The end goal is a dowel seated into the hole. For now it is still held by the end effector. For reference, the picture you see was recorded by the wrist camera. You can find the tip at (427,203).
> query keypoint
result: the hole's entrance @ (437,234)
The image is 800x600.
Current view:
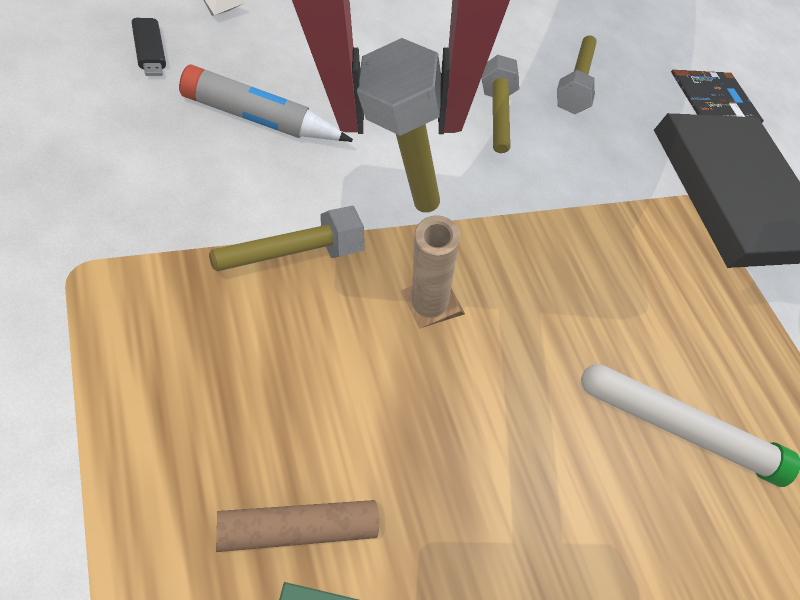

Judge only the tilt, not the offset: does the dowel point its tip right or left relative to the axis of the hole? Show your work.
Tip at (427,203)
50 mm back along its center line: (405,108)
If it were straight, that would be at (434,107)
The difference has a component of 28.5 px left
At about 3.54 px/mm, that's 28.5 / 3.54 = 8.1 mm
Its rear end leans asin(8.1 / 50) = 9° that way, so its tip points right
So: Right
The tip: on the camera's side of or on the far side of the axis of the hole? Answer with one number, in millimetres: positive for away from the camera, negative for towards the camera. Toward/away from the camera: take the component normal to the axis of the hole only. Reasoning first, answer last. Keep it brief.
Tip at (427,203), hole at (437,234)
Gap along the axis ≈ 9.0 mm
Pushed straight in, it lands at (426,216)
Its miss has a component of 16.8 px away from the camera
Scale that way ≈ 2.36 px/mm
Offset = 16.8 / 2.36 = 7.1 mm
So: 7.1
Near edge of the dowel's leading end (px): (426,211)
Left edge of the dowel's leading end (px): (418,203)
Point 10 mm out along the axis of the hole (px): (438,220)
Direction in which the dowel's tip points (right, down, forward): [0.15, 0.41, 0.90]
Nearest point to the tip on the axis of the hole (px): (438,221)
